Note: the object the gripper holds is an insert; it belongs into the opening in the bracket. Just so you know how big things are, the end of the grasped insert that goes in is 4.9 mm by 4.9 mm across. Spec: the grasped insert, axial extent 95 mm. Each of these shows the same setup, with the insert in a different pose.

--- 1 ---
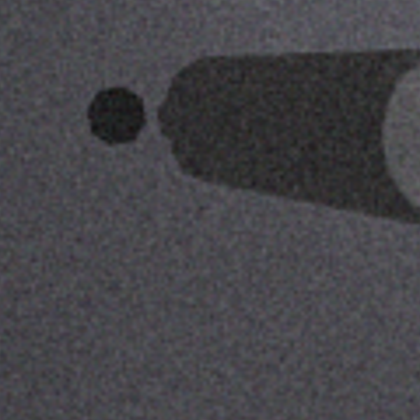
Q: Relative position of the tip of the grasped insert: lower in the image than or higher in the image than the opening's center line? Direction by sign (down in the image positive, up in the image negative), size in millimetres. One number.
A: -1.4
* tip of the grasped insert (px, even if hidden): [182, 116]
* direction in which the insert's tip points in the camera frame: [-0.55, -0.04, 0.83]

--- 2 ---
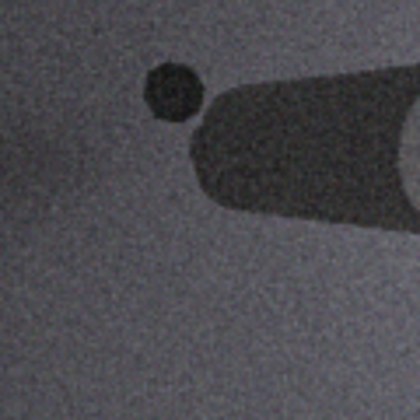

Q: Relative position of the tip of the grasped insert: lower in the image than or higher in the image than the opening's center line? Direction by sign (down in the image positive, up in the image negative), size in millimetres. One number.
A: 5.7
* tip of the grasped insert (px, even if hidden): [213, 148]
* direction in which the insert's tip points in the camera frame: [-0.53, 0.00, 0.85]

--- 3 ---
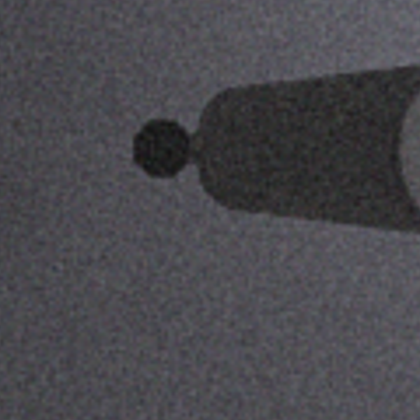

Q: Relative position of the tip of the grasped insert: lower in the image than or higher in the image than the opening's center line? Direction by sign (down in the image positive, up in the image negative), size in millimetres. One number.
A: 0.0
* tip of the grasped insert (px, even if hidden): [213, 148]
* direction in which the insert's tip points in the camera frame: [-0.53, 0.00, 0.85]

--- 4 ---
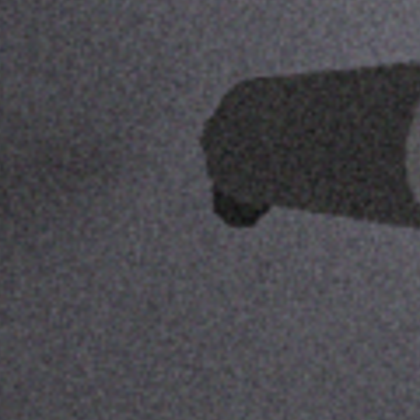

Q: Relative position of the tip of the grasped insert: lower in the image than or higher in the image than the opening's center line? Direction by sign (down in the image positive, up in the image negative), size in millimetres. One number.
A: -5.0
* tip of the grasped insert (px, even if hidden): [225, 140]
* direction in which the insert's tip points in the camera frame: [-0.52, -0.01, 0.86]

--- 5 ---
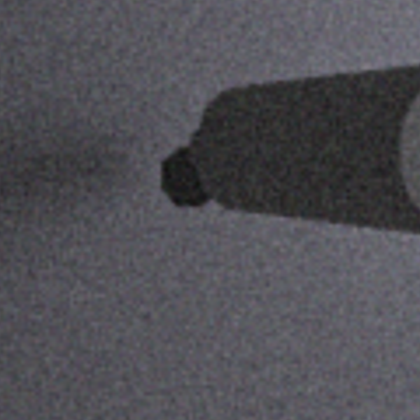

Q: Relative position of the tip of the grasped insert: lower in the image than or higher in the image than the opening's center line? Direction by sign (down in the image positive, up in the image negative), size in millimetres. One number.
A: -2.4
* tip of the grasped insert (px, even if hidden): [213, 148]
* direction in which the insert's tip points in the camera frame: [-0.53, 0.00, 0.85]

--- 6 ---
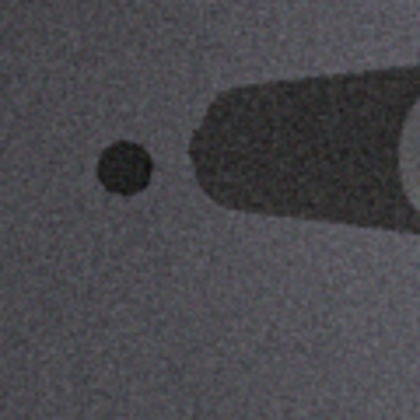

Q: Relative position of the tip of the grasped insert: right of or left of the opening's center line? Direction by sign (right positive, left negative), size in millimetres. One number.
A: 1.3
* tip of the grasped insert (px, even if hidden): [213, 148]
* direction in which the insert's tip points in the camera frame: [-0.53, 0.00, 0.85]

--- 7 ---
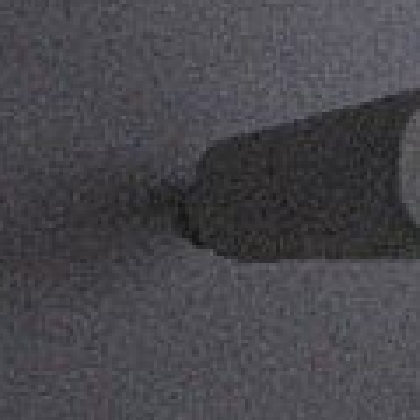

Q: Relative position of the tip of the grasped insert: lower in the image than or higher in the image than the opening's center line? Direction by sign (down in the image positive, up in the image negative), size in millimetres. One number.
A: -1.1
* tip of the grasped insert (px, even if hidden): [210, 203]
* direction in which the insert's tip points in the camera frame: [-0.53, 0.07, 0.85]

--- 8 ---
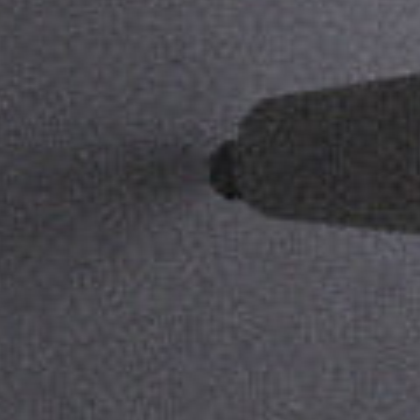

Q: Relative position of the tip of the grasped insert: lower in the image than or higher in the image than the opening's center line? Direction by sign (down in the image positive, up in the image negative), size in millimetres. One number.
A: -1.1
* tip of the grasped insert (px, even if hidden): [255, 158]
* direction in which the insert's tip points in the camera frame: [-0.49, 0.01, 0.87]
